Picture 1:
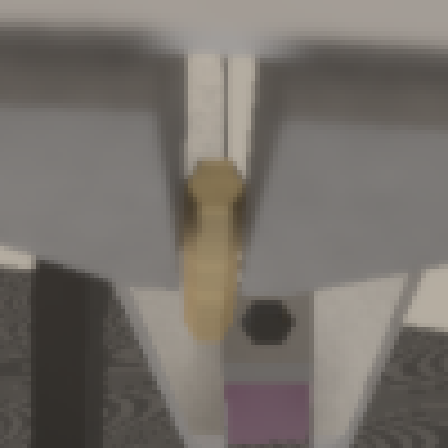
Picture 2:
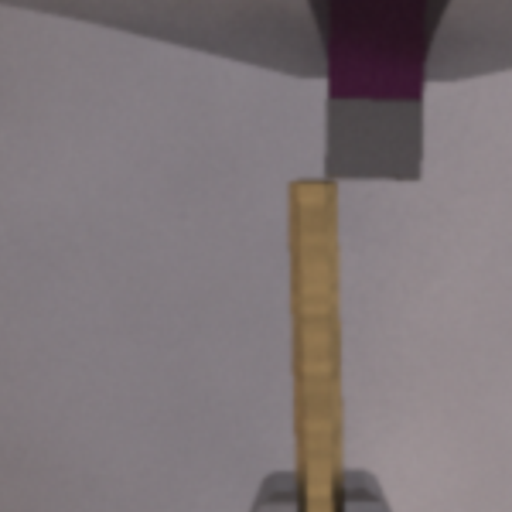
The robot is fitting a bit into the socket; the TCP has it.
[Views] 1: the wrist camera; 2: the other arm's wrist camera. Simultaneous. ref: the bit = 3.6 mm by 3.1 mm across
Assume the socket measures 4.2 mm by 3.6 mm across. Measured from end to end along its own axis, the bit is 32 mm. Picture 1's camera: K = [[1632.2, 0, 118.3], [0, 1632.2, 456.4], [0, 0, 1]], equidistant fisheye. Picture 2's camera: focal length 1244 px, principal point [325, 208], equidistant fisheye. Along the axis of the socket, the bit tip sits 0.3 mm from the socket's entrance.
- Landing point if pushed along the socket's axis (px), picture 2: [312, 176]

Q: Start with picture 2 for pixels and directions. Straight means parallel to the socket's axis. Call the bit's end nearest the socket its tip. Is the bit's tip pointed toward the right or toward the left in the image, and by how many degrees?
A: Toward the left, 2.9°

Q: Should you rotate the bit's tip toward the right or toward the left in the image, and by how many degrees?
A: Toward the right, 2.9°
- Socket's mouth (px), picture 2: [373, 177]
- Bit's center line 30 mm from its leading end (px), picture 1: [215, 196]
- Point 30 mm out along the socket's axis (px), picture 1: [266, 155]
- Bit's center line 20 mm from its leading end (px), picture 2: [319, 447]

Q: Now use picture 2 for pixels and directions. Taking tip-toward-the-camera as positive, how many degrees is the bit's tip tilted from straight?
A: 4.7 degrees

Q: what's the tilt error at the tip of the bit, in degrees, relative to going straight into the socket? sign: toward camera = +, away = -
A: +4.7°
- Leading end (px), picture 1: [208, 322]
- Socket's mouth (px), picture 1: [267, 322]
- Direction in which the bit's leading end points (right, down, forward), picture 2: [-0.02, -1.00, -0.07]

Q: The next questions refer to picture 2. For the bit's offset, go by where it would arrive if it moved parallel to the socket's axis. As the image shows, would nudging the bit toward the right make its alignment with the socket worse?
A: No

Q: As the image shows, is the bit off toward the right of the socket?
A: No
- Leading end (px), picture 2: [312, 180]
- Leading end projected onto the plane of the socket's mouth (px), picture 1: [208, 323]
